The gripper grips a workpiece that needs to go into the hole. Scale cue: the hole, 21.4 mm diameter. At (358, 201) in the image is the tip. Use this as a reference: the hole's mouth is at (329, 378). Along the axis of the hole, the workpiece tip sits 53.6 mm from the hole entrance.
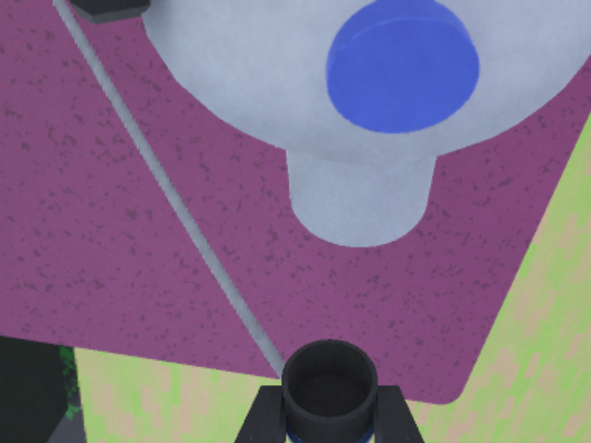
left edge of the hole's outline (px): (286, 377)
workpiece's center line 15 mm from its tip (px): (363, 104)
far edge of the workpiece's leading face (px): (358, 161)
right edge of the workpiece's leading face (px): (422, 202)
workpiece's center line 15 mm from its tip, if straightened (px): (363, 104)
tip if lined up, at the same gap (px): (327, 203)
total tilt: 0 degrees
